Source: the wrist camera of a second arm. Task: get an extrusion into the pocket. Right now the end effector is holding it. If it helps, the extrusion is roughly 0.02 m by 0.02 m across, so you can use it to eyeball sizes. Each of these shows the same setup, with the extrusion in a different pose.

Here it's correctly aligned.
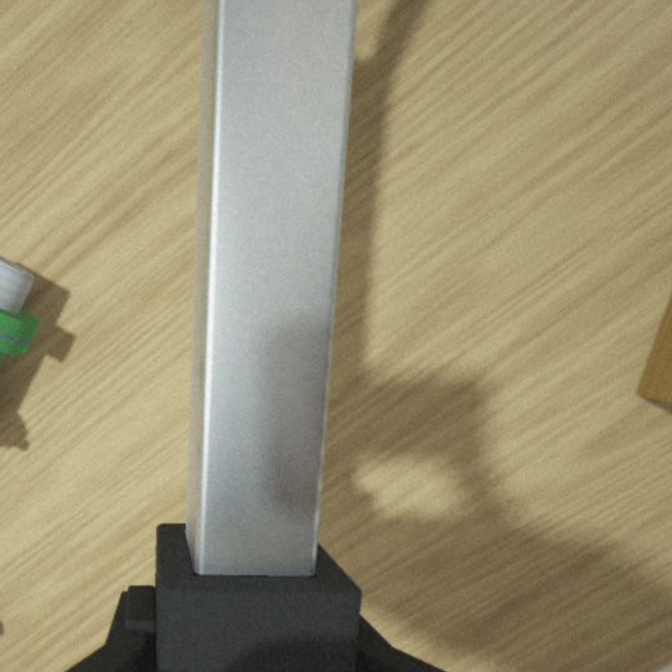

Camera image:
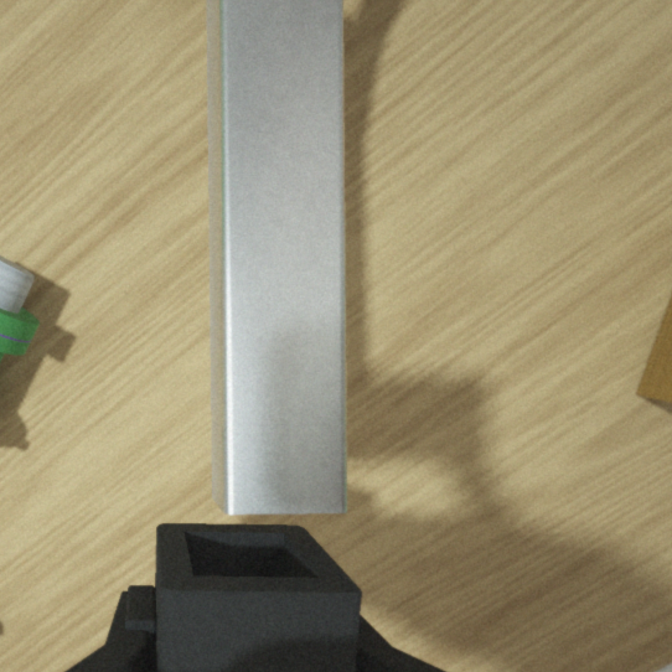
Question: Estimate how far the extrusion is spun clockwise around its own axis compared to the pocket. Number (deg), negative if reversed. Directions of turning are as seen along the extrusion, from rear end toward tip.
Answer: 2
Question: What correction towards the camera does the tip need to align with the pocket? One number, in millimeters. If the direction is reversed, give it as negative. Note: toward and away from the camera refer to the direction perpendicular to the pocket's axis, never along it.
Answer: 1
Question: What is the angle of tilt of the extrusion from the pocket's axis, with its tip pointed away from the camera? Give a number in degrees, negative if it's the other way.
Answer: -8
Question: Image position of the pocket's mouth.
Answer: (244, 552)

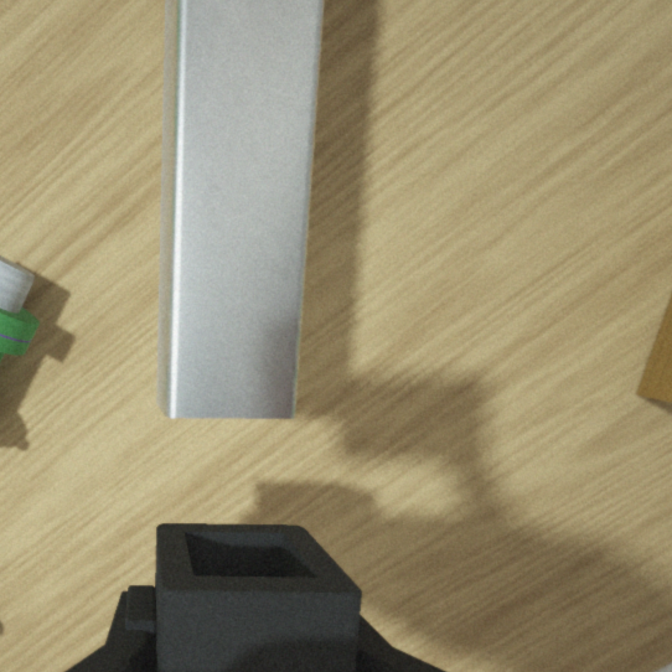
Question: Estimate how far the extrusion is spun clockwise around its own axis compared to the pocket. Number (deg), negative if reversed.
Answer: -3
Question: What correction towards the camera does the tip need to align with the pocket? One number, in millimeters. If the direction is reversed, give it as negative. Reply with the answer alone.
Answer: -3
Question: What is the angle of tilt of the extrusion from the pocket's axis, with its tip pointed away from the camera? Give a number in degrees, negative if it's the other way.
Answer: 1
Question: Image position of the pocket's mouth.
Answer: (244, 552)

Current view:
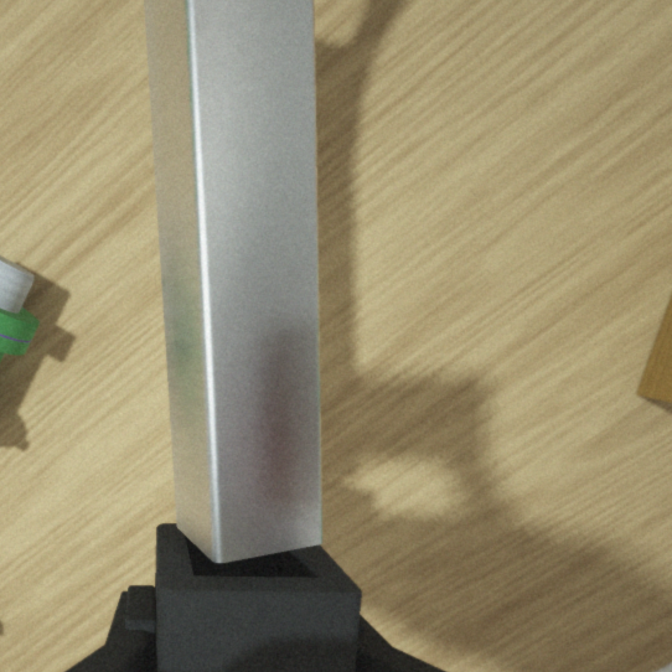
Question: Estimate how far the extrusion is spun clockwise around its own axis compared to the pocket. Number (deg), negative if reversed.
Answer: -15
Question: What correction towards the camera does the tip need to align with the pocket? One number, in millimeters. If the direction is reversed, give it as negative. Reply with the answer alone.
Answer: 0
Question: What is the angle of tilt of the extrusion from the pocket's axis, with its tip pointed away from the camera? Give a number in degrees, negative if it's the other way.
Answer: 1
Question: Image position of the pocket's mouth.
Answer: (244, 552)

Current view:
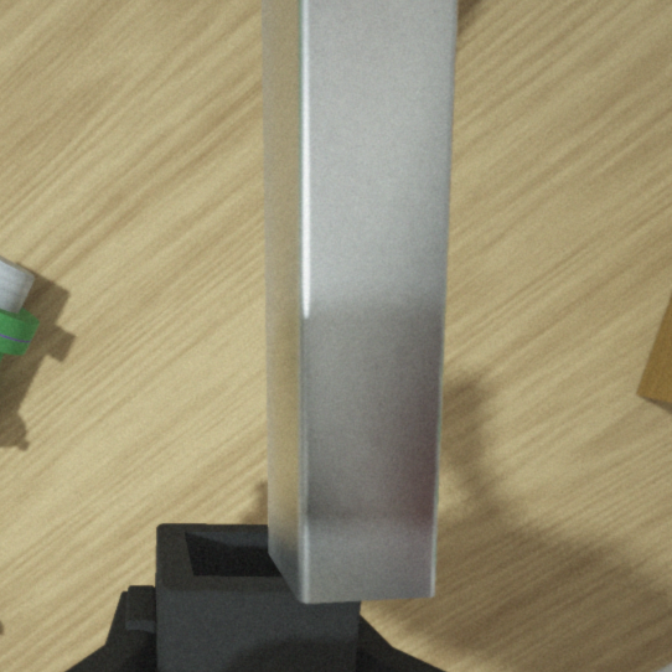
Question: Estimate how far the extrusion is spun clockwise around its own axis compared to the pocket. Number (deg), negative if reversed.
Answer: 0
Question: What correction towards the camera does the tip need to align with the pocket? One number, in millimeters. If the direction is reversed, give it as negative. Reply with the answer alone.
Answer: -5
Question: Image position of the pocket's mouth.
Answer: (244, 552)

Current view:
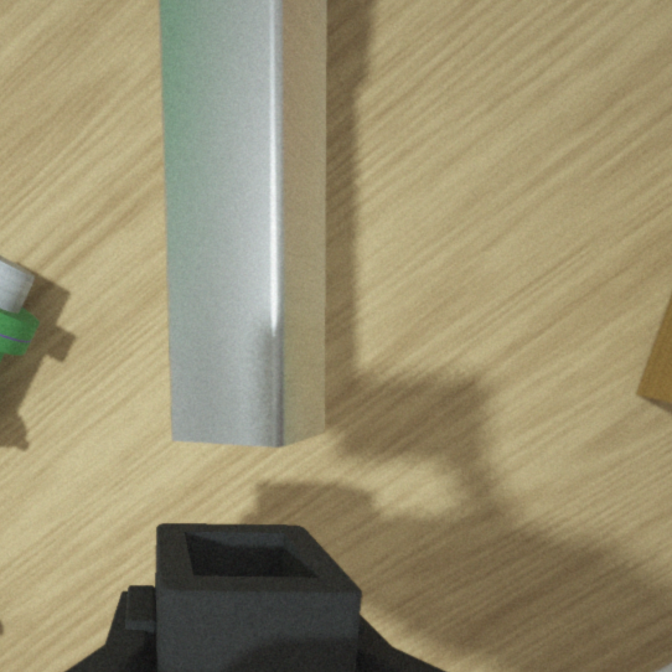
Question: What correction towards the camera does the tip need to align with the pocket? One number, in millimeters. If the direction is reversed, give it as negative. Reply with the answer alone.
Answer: -2
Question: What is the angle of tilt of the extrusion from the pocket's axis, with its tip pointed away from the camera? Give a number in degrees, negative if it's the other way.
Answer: -1
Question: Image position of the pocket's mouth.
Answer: (244, 552)

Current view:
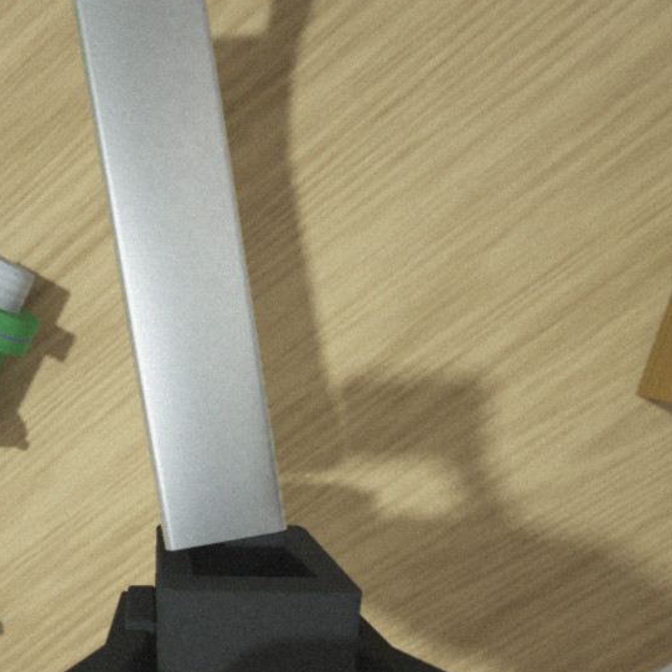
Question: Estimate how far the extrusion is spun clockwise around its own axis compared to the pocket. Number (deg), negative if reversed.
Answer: -1
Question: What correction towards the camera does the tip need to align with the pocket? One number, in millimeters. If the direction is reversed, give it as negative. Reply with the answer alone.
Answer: -1
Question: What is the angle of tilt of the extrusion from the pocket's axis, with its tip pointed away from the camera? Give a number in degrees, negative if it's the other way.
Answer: -3
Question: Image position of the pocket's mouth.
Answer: (244, 552)

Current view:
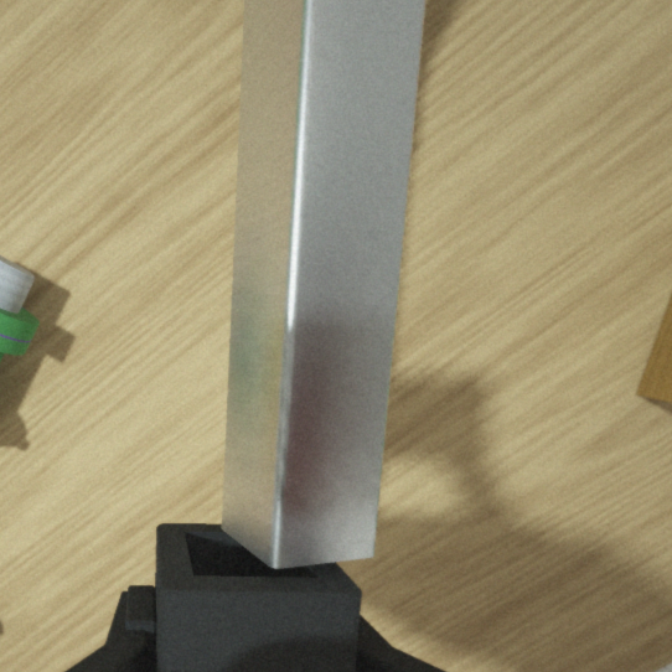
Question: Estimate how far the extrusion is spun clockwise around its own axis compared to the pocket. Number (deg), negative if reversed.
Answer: -17
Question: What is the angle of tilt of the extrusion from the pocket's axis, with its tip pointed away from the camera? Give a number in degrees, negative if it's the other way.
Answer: 0
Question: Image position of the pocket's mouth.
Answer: (244, 552)
